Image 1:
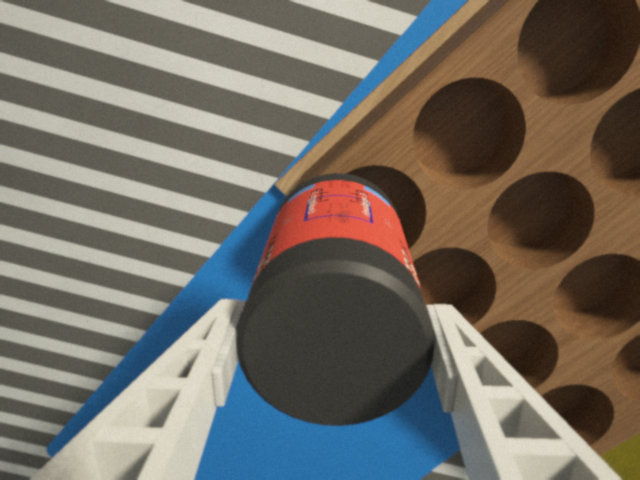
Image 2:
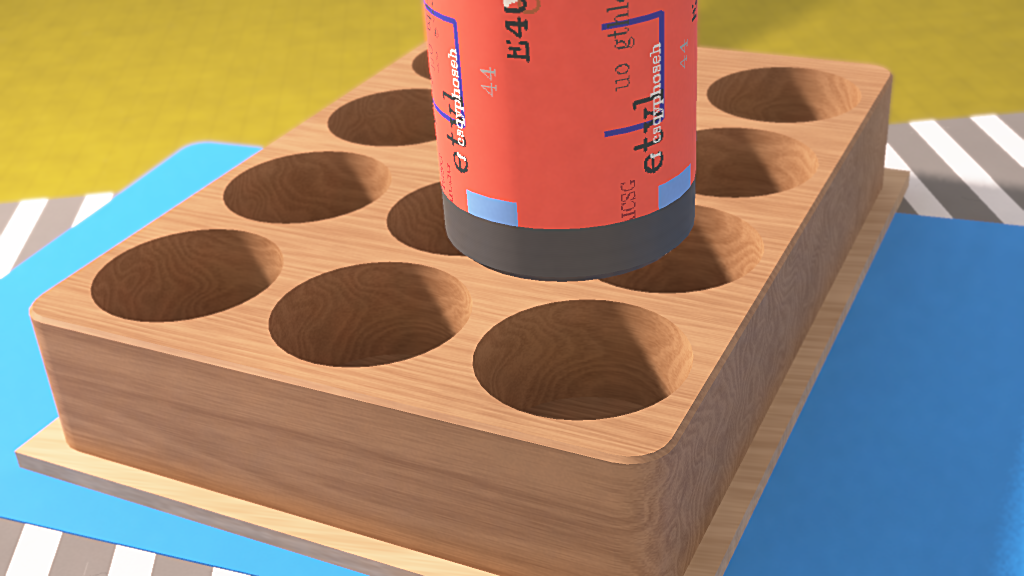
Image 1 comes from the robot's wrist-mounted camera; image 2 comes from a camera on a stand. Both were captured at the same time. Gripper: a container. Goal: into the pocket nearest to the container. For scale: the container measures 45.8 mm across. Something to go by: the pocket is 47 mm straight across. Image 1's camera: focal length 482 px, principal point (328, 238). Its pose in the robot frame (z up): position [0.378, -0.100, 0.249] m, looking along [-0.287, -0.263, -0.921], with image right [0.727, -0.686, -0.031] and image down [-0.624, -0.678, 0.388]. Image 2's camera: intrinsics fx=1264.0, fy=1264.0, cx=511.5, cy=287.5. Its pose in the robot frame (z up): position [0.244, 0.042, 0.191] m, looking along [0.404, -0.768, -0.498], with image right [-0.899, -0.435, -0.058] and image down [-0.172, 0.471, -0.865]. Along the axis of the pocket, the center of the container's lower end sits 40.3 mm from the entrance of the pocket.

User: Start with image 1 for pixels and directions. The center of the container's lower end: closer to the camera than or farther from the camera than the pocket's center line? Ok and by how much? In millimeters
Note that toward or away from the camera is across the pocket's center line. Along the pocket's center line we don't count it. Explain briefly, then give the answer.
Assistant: Image 1: leading end at (337, 232), pocket at (374, 216)
Image 2: leading end at (569, 226), pocket at (582, 355)
Let g be the gap along the axis, d the offset away from image 1's camera, and s the offset to the right in image 1
s ≈ -15.4 mm
In image 1 it looks 3.6 mm out along the axis: 0.35 g + 0.93 d + 0.09 s = 3.6
In image 2 it looks 23.9 mm out along the axis: 0.84 g + 0.25 d + 0.48 s = 23.9
Solving: g = 40.2 mm, d = -9.8 mm
Answer: closer, 9.8 mm
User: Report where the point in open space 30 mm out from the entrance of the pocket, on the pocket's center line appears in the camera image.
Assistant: (378, 242)
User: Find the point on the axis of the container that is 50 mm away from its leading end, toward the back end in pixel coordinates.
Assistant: (335, 300)
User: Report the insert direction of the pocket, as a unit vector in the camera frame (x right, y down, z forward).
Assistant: [0.03, -0.39, 0.92]
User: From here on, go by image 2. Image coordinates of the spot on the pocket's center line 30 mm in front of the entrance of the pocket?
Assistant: (577, 230)
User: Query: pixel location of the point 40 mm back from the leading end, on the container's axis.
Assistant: (560, 15)
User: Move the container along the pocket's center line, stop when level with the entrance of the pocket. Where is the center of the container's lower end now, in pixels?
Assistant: (576, 404)
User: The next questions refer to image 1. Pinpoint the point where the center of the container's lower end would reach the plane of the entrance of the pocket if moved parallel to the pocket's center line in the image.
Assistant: (338, 198)
